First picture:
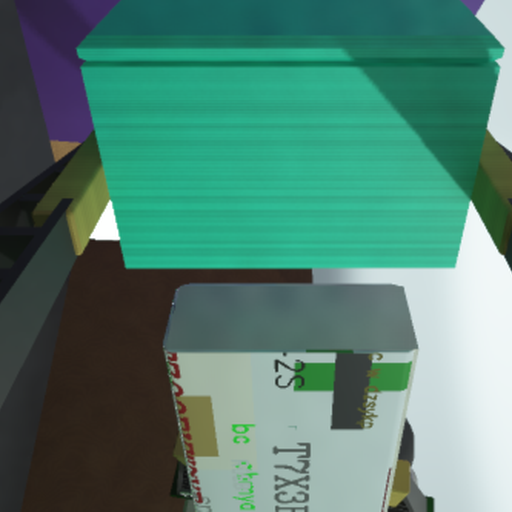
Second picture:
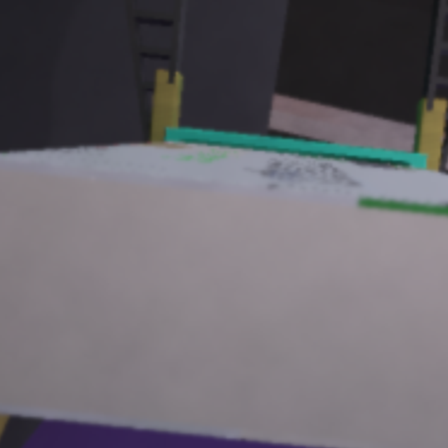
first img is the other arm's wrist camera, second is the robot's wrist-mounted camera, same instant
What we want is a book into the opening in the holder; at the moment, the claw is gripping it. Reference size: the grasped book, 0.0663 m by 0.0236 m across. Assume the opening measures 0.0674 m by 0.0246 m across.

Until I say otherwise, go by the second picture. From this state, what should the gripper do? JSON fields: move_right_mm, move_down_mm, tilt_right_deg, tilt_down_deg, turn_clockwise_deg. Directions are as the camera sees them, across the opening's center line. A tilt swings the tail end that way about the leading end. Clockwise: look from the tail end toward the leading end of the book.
{"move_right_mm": 0.2, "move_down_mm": 0.0, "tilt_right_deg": 0, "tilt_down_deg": 0, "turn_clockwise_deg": 0}
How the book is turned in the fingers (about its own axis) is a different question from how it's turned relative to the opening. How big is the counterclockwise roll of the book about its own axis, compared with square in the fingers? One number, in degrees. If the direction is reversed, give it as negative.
-9
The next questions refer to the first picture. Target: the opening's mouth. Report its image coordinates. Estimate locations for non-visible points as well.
[290, 225]
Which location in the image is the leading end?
[289, 315]
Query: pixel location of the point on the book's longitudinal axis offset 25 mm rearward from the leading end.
[290, 372]
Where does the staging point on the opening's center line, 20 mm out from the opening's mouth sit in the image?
[290, 284]
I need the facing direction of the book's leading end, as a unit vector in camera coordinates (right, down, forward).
[0.00, -0.85, -0.52]
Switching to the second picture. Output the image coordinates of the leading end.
[290, 204]
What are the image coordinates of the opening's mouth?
[290, 194]
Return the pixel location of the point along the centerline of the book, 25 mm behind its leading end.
[290, 214]
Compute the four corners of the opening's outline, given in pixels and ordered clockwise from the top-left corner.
[172, 136], [418, 162], [406, 250], [165, 225]
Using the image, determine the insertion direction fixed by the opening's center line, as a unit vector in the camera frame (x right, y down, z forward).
[0.02, -0.16, 0.99]
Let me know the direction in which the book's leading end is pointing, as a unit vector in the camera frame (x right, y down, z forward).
[0.02, -0.15, 0.99]
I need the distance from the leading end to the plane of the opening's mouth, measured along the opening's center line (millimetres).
32.1 mm
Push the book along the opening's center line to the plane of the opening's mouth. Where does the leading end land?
[289, 194]
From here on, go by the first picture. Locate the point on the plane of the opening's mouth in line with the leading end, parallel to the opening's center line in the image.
[289, 225]
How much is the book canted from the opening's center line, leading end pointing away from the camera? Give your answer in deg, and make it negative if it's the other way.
0
